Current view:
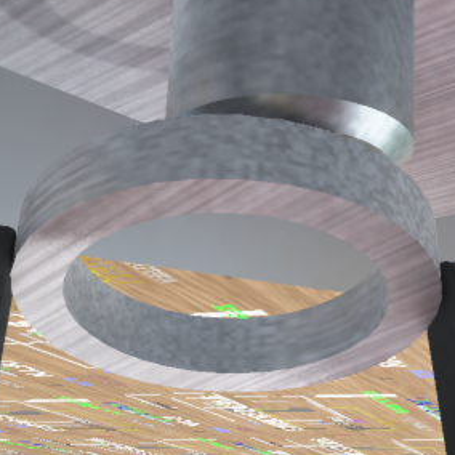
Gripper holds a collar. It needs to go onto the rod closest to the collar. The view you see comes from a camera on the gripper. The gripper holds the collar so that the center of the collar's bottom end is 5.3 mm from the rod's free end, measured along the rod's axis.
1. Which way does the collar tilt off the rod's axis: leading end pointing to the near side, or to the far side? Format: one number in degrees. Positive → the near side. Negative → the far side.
-15
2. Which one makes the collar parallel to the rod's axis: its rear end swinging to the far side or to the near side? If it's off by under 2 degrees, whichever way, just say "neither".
Far side
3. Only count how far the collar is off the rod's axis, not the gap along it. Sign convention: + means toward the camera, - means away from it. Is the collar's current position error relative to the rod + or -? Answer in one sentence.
The error is -.
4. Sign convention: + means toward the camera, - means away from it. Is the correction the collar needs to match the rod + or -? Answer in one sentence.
The correction is +.
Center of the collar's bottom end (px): [227, 243]
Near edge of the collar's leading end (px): [226, 112]
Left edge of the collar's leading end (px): [23, 238]
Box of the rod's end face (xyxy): [184, 126, 391, 202]
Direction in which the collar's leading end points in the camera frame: [0.03, -0.85, 0.53]
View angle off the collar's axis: 58 degrees
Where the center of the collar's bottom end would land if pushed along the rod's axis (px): [230, 191]
